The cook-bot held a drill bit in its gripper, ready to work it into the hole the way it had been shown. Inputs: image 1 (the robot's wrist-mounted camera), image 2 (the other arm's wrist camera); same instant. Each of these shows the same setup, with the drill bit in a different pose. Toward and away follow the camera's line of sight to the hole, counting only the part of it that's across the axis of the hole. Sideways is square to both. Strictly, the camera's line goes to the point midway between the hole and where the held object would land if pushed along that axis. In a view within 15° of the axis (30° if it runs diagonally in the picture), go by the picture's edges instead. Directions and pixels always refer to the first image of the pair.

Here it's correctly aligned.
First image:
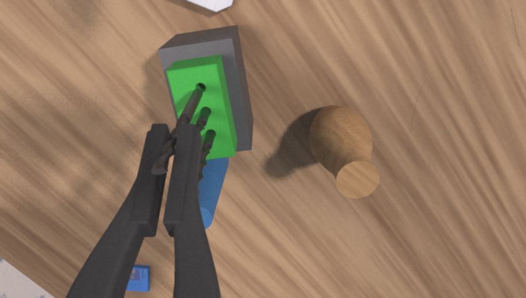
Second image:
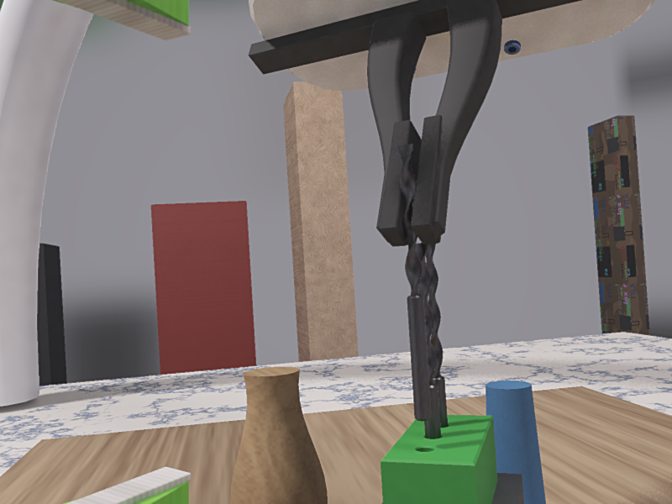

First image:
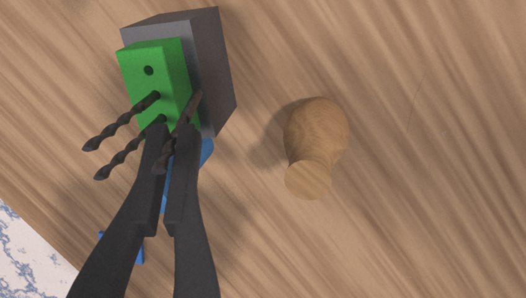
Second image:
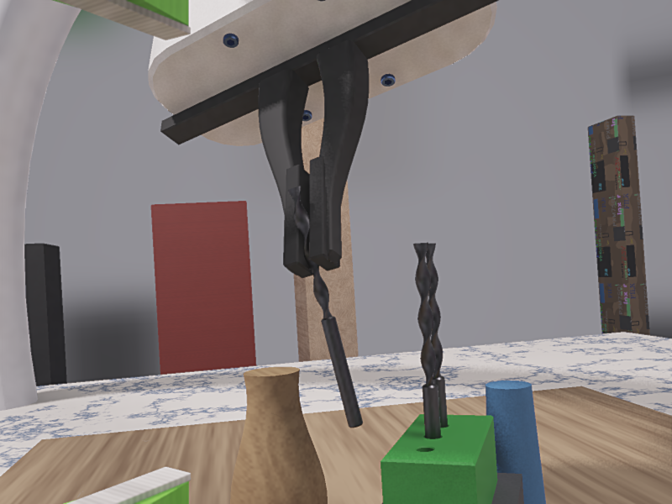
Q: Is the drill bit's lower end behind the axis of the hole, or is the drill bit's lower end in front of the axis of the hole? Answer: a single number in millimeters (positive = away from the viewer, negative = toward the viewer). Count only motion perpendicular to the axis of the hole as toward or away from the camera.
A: -12.9
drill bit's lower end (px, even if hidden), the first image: (198,93)
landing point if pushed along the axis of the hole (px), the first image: (199,91)
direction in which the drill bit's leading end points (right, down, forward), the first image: [0.00, -0.43, 0.90]

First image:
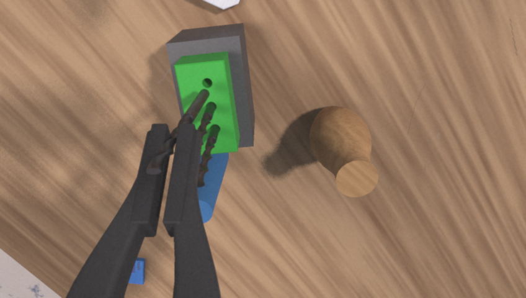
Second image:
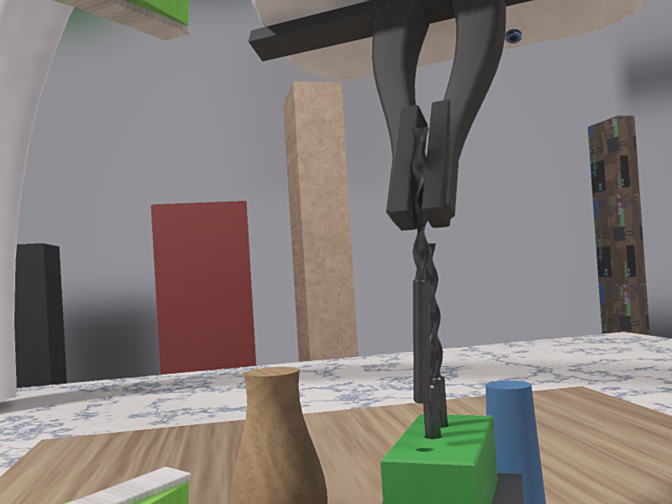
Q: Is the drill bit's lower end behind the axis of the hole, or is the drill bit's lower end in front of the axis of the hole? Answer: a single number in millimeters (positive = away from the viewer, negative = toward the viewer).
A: 0.8
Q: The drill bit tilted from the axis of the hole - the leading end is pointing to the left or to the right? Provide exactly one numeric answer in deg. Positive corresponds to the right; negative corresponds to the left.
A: 3
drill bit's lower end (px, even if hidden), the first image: (204,93)
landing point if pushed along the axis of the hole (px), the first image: (208,85)
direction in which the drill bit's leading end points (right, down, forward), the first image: [0.06, -0.43, 0.90]

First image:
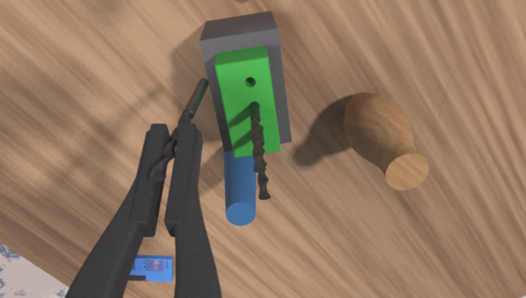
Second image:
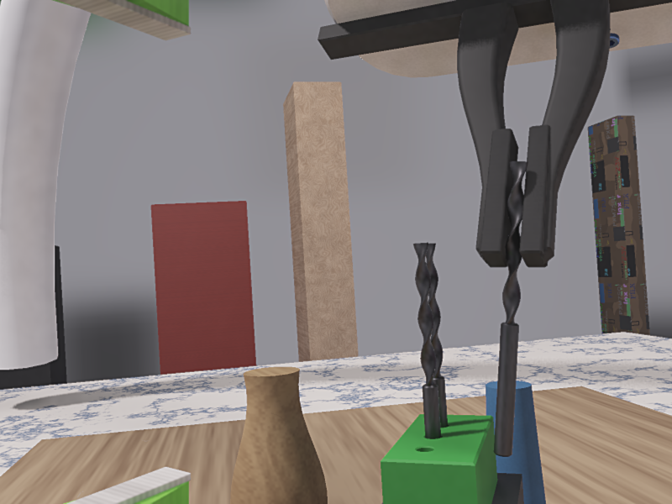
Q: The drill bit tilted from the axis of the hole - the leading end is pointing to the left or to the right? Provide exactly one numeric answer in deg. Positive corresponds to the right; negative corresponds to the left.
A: 6
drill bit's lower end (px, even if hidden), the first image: (204,82)
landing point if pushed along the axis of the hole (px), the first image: (204,82)
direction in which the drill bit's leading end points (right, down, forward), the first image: [0.06, -0.52, 0.85]
